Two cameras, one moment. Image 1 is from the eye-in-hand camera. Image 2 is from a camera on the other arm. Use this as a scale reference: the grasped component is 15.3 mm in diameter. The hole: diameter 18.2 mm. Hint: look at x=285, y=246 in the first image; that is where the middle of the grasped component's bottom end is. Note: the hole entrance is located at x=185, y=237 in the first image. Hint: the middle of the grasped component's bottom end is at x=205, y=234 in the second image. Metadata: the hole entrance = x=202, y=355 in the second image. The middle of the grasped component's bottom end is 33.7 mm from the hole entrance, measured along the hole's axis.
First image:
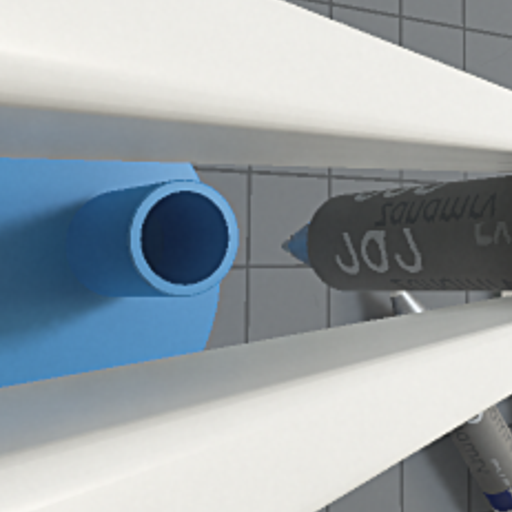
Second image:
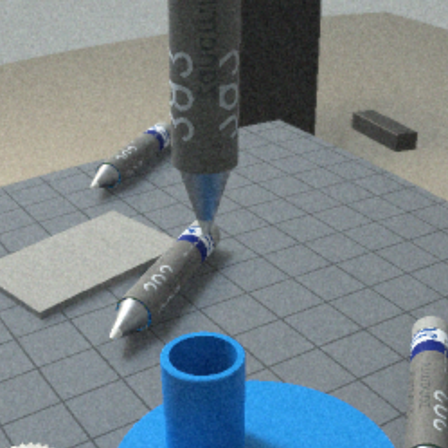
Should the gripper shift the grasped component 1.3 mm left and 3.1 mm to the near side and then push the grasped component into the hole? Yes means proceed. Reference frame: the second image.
Yes. It's already straight, so go ahead.
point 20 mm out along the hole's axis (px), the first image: x=236, y=233
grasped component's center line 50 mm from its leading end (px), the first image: x=475, y=235
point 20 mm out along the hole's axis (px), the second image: x=201, y=289
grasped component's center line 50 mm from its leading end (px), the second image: x=204, y=31
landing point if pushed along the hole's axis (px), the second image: x=207, y=348
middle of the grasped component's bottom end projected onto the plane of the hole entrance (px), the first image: x=194, y=252

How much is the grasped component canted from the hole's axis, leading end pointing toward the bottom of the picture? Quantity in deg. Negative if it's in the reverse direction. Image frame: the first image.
0

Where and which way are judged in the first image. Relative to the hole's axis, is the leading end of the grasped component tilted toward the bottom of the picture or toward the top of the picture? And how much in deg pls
0°
